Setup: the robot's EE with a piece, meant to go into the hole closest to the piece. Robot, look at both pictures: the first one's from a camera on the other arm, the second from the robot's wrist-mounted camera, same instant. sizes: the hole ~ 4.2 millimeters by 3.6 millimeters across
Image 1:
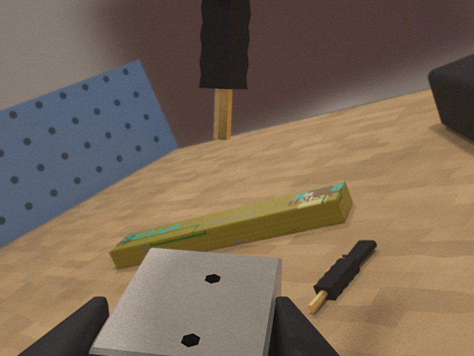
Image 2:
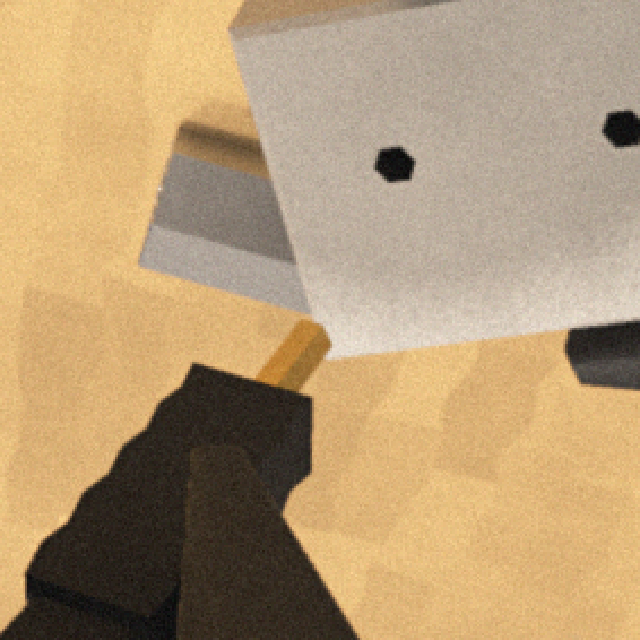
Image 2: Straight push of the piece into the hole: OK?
Not yet. Swing the piece's rear end 12 degrees right and 6 degrees toward the camera, pivoting on its tip. Turn it 17 degrees counterclockwise, as seen from its rear end. Shift the piece 1.8 mm right and 2.7 mm away from the camera. Then slide it straight in.
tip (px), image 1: (221, 139)
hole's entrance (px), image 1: (212, 278)
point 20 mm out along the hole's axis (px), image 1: (209, 205)
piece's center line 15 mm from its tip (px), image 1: (224, 67)
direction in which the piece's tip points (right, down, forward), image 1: [-0.04, 0.98, 0.19]
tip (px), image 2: (311, 338)
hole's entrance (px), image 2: (394, 164)
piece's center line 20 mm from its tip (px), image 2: (191, 496)
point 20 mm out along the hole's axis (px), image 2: (359, 271)
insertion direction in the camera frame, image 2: [0.21, -0.35, 0.91]
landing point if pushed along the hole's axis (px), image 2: (385, 134)
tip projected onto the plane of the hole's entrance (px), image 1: (225, 279)
